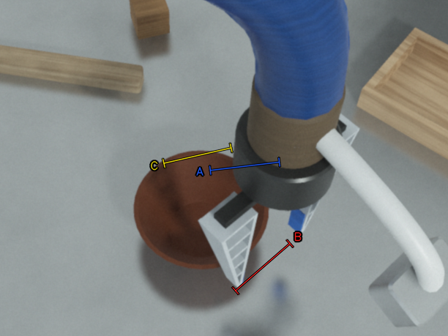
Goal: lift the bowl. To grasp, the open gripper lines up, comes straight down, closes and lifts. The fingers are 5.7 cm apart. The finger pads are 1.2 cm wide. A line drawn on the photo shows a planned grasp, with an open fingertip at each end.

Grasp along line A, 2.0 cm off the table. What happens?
A finger hits the bowl on the way in.
